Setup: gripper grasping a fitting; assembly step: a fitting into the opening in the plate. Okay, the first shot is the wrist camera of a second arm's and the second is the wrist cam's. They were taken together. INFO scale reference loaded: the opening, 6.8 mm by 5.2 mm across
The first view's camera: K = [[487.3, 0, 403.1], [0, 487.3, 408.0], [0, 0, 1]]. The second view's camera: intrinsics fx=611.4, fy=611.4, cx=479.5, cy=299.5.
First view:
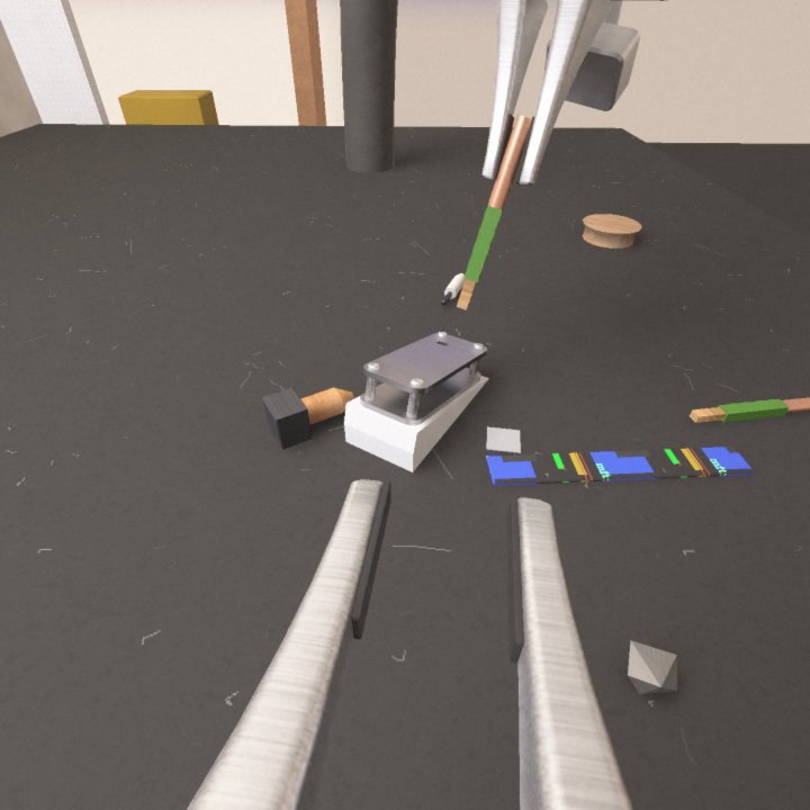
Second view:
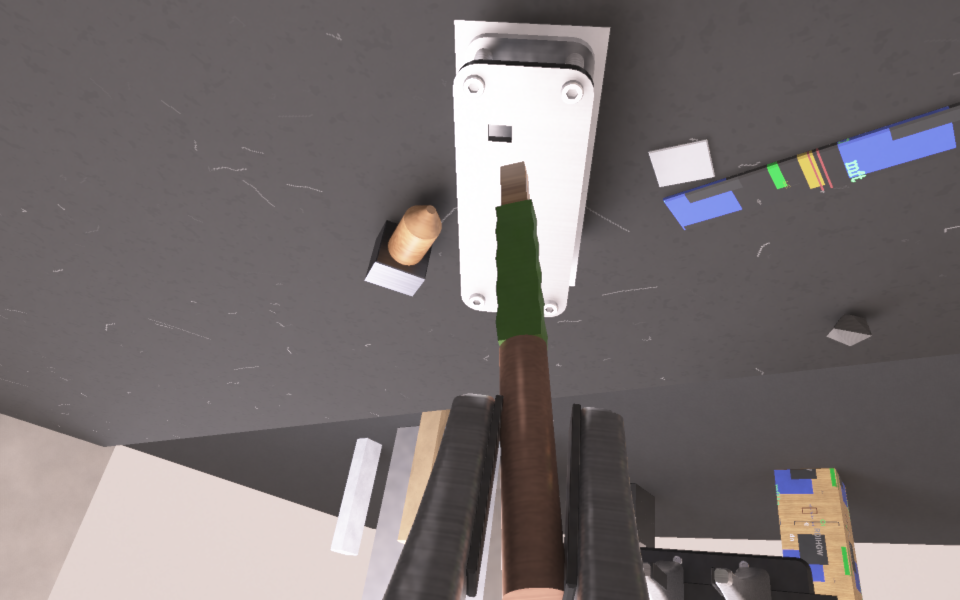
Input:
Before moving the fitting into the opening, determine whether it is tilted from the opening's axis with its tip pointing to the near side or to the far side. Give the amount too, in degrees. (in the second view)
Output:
far side, 1 degree
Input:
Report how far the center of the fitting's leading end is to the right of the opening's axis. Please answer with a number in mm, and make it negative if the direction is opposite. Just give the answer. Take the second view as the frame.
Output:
+5
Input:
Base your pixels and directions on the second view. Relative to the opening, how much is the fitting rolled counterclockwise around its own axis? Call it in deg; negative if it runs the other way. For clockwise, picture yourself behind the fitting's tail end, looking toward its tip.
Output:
+15
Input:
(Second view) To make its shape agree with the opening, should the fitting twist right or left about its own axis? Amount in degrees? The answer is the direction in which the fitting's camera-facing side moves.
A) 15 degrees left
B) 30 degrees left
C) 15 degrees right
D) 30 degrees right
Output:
C
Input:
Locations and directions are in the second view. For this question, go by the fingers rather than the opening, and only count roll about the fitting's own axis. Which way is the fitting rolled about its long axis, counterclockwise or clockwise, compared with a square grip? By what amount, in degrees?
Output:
counterclockwise, 15 degrees
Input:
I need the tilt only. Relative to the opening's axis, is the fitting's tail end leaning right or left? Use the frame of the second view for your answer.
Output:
right
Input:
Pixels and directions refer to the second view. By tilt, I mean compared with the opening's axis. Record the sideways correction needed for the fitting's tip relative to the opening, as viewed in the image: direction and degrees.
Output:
Right, 7°
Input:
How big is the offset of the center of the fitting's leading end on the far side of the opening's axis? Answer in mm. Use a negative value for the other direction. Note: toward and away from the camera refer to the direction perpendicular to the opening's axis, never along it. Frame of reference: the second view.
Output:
-5
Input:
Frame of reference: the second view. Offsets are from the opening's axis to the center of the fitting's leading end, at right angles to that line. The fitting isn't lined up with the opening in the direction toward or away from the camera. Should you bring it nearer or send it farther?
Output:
Farther
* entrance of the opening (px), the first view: [442, 343]
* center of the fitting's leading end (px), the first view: [461, 307]
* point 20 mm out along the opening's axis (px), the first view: [448, 310]
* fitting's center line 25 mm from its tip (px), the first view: [476, 264]
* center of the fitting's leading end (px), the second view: [514, 170]
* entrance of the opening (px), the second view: [499, 133]
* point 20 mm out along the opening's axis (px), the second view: [490, 174]
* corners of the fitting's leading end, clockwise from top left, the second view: [499, 165], [524, 160], [528, 175], [504, 181]
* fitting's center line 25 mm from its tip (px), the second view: [517, 236]
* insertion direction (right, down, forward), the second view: [0.14, -0.70, 0.70]
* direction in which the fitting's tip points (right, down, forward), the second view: [0.01, -0.70, 0.71]
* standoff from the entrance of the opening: 23 mm
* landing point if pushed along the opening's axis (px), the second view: [523, 122]
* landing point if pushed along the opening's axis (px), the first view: [454, 345]
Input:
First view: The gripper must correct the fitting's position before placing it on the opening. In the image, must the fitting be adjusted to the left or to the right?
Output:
To the left
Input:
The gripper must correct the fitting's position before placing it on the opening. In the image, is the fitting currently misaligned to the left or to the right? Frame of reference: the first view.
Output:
To the right
